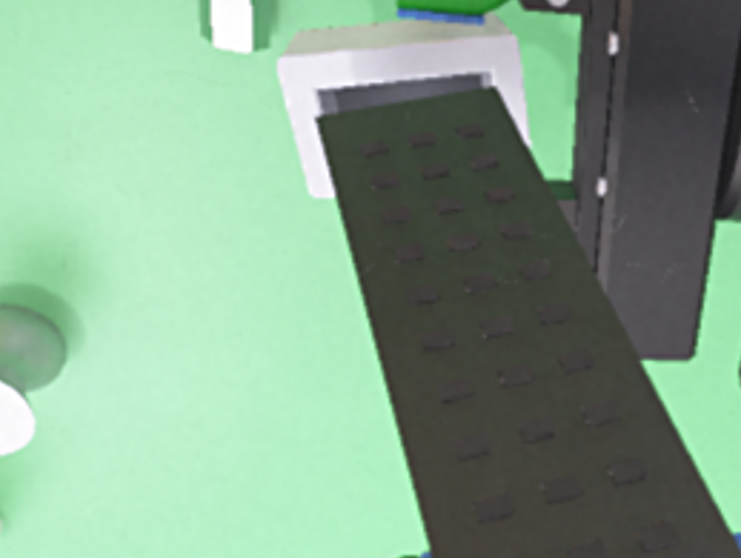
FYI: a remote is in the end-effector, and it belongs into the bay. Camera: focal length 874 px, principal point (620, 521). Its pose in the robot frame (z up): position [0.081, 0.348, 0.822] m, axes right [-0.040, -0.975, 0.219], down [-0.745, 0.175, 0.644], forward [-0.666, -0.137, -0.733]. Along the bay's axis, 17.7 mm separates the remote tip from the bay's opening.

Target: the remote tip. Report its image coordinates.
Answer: (413, 135)
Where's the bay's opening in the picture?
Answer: (412, 118)
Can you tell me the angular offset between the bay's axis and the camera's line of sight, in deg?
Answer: 11
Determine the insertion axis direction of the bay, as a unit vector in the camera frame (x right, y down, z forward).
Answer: [-0.21, -0.58, 0.79]
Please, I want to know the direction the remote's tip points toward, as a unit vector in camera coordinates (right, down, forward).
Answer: [-0.33, -0.76, 0.57]
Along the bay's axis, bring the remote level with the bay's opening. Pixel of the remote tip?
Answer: (412, 118)
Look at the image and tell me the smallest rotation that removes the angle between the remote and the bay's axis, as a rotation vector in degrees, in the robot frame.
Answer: [-7, 17, 1]
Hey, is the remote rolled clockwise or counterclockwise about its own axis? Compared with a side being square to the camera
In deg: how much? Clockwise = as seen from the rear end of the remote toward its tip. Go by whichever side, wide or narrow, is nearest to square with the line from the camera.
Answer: 10° clockwise
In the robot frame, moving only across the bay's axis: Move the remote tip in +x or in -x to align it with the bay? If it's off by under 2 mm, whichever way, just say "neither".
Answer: neither
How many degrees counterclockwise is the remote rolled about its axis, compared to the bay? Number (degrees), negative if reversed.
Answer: 1
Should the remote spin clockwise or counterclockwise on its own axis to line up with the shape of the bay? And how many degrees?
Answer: 1° clockwise
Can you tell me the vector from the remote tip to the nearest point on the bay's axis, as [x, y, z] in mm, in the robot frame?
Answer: [-0.2, 0.0, 0.0]
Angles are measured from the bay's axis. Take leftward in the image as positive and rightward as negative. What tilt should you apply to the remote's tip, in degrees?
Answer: -8°
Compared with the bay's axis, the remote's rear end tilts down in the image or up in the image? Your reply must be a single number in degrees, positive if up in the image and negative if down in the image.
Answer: -16
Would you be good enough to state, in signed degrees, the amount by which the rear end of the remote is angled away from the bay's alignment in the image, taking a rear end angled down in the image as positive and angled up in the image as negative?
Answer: +16°
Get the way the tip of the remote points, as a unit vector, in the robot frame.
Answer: [0.20, 0.11, -0.97]
